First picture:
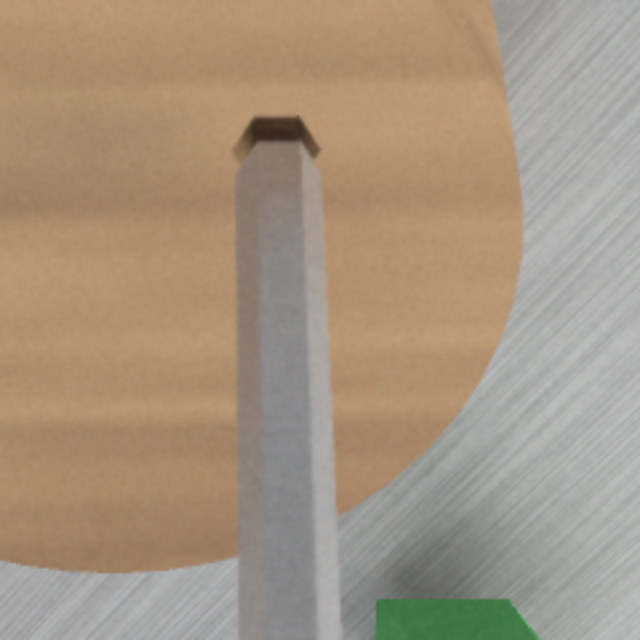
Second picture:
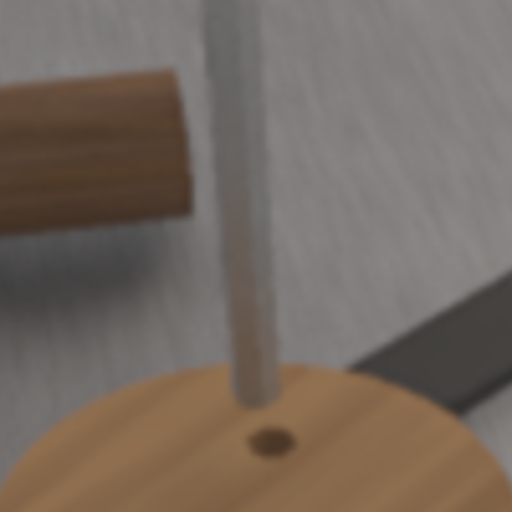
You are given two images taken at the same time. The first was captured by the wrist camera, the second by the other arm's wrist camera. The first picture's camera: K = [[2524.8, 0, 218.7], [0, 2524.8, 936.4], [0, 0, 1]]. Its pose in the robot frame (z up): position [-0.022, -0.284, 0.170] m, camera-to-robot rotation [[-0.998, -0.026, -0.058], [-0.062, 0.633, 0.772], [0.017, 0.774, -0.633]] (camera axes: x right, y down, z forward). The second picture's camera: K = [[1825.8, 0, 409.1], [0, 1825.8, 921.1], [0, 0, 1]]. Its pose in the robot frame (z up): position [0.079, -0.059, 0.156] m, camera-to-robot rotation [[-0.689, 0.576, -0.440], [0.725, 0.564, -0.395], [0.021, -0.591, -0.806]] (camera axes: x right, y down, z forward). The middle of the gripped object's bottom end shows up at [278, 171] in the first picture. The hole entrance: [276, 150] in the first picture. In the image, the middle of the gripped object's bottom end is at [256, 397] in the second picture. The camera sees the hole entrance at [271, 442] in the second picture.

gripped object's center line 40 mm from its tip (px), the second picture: [233, 56]
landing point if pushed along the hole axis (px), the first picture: [275, 125]
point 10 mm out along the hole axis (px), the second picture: [268, 370]
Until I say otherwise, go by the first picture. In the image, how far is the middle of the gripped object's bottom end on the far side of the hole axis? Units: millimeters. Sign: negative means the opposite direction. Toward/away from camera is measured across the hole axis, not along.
-2.0
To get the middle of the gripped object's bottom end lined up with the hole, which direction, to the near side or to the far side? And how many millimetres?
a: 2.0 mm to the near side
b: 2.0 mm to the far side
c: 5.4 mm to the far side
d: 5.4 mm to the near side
b
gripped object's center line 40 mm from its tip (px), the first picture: [288, 584]
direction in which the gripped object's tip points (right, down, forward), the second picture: [-0.01, 0.58, 0.82]
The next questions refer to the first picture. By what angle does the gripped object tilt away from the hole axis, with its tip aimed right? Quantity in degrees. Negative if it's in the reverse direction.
1
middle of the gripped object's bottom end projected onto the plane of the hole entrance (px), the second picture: [258, 435]
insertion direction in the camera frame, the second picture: [-0.02, 0.59, 0.81]
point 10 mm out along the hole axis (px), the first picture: [280, 238]
